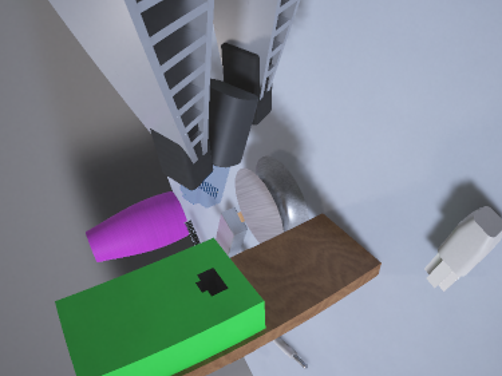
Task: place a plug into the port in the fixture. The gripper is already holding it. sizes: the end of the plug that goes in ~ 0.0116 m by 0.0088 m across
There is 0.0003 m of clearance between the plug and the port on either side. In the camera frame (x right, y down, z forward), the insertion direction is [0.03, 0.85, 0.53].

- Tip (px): x=199, y=197
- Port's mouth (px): x=212, y=281
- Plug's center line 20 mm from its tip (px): x=214, y=138
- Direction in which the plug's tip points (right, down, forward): [-0.27, 0.91, 0.33]
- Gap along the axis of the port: 41.3 mm
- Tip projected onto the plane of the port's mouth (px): x=214, y=280
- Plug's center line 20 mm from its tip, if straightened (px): x=191, y=141
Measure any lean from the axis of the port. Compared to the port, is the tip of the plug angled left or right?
Left.
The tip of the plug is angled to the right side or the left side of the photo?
It is angled to the left side.
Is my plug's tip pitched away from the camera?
No.
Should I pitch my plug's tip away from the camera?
Yes.
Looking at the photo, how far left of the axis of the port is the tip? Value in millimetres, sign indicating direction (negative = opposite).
-0.7
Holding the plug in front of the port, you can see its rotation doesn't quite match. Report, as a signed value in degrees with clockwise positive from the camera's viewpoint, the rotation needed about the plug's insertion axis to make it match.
+22 degrees
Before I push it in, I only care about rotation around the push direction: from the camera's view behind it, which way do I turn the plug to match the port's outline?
Clockwise
